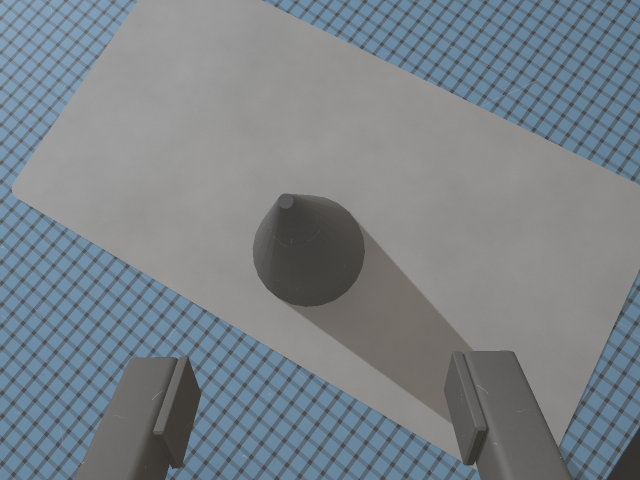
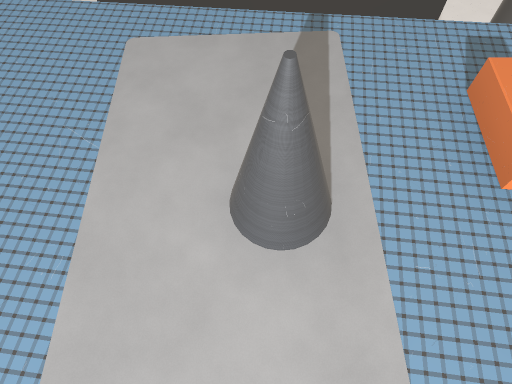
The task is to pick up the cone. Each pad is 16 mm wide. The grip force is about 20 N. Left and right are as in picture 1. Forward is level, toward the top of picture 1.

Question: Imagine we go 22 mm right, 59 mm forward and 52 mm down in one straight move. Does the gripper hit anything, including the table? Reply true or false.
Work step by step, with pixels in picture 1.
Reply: Path of the gripper's tip: (320, 372) to (378, 199)
Height above the table: 160 mm to 109 mm
After 63 mm, a finger hits the cone at (279, 211).
Answer: true
